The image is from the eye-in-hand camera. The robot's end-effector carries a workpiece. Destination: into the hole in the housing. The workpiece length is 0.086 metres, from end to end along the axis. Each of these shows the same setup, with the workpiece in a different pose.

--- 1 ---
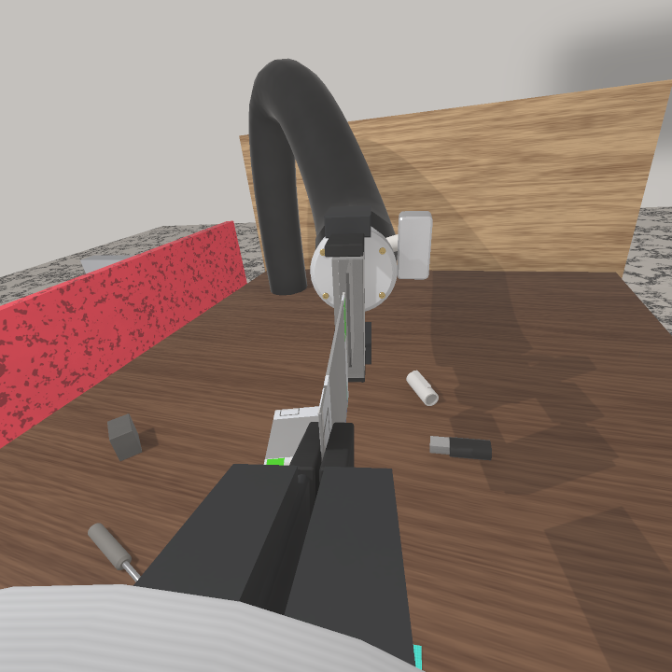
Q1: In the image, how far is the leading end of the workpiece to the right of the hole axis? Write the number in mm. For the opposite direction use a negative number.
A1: 0
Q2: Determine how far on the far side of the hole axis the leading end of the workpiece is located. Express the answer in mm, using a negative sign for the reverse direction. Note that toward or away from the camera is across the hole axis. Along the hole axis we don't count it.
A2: 0
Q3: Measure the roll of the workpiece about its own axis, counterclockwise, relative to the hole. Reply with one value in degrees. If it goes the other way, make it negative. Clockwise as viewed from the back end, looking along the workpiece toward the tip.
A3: 0
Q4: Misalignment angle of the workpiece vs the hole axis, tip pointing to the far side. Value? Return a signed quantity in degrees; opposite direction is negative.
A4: 0
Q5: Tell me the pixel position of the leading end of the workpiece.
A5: (345, 347)
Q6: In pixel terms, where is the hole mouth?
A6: (349, 323)

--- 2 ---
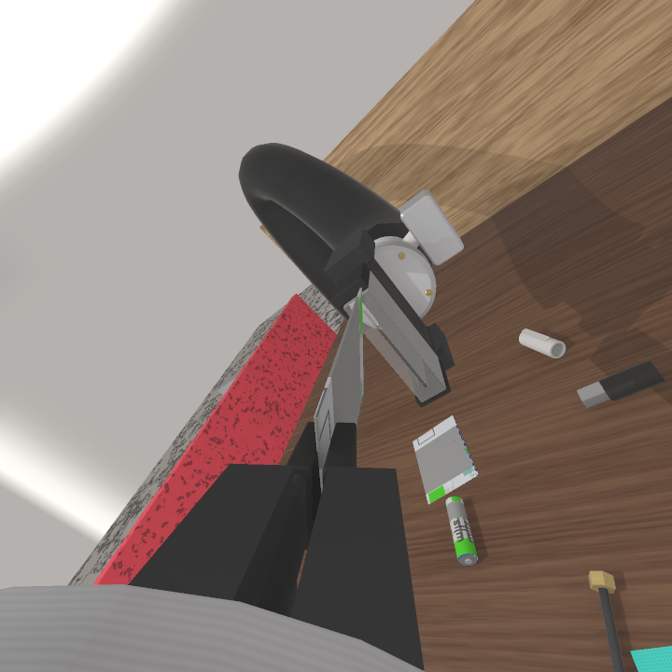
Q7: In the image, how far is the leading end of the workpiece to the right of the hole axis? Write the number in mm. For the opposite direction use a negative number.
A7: -17
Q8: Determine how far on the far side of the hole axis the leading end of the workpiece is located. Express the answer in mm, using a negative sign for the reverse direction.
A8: -13
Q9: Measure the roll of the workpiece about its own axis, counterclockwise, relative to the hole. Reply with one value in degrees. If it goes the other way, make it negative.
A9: -37
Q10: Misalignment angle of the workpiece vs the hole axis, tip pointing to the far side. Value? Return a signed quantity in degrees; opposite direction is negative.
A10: -1
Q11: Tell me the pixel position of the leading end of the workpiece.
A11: (362, 343)
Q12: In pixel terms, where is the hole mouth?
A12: (396, 350)
